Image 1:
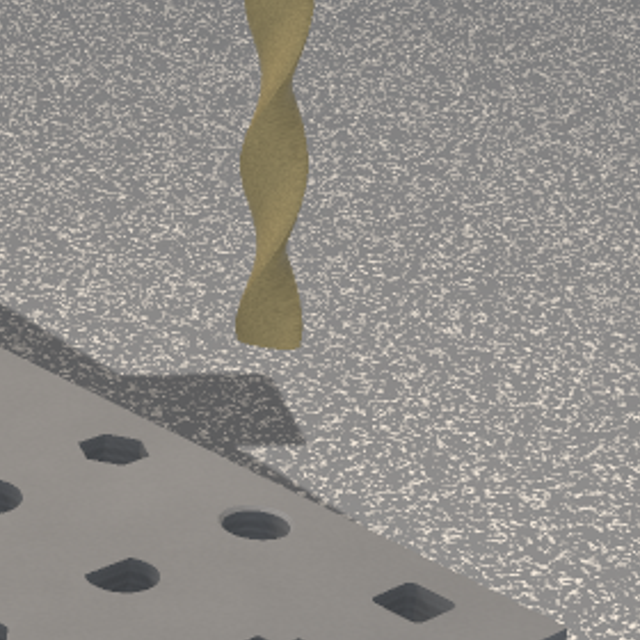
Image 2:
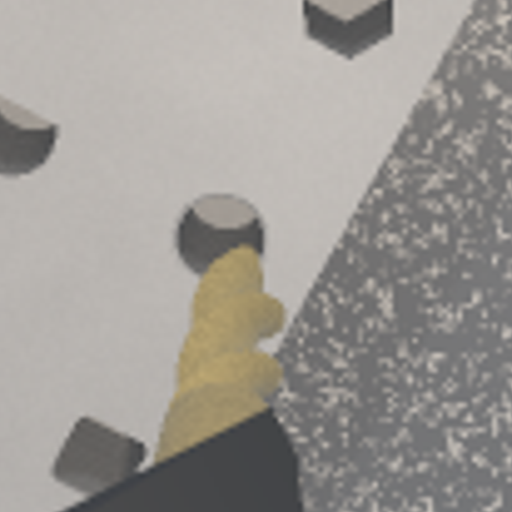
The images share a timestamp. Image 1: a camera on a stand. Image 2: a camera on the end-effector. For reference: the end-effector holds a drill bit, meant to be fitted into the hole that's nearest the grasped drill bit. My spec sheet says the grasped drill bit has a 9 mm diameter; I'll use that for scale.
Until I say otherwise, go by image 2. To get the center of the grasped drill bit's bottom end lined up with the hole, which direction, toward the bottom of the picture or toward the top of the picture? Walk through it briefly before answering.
Leading end at [242, 290], hole at [220, 241]
Gap along the axis ≈ 25.1 mm
Pushed straight in, it lands at [248, 228]
Its miss has a component of 13.3 px toward the top of the picture
Scale that way ≈ 9.13 px/mm
Offset = 13.3 / 9.13 = 1.5 mm
Answer: down

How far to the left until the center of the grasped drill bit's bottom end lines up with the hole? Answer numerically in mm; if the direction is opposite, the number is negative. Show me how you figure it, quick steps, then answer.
Leading end at [242, 290], hole at [220, 241]
Gap along the axis ≈ 25.1 mm
Pushed straight in, it lands at [248, 228]
Its miss has a component of 28.3 px to the right
Scale that way ≈ 9.39 px/mm
Offset = 28.3 / 9.39 = 3.0 mm
Answer: 3.0

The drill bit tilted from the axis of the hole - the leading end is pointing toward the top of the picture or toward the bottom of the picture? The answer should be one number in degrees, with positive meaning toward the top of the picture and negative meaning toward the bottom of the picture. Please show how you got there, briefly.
Leading end at [242, 290]
30 mm back along its center line: [231, 362]
If it were straight, that would be at [233, 382]
The difference has a component of 19.6 px toward the top of the picture
At about 11.2 px/mm, that's 19.6 / 11.2 = 1.8 mm
Its rear end leans asin(1.8 / 30) = 3° that way, so its leading end points toward the bottom of the picture
Answer: -3
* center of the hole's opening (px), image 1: [256, 522]
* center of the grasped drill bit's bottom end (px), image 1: [268, 342]
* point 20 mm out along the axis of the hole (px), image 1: [269, 387]
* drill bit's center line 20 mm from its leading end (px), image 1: [272, 199]
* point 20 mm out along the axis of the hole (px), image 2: [213, 290]
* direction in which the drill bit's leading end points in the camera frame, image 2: [0.02, -0.23, 0.97]
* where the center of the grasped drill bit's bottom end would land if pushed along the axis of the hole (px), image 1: [252, 511]

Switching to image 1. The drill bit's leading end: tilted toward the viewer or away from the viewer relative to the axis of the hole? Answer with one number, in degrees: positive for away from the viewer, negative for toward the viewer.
0

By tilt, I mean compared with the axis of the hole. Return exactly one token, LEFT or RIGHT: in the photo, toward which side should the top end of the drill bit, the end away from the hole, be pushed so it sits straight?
RIGHT
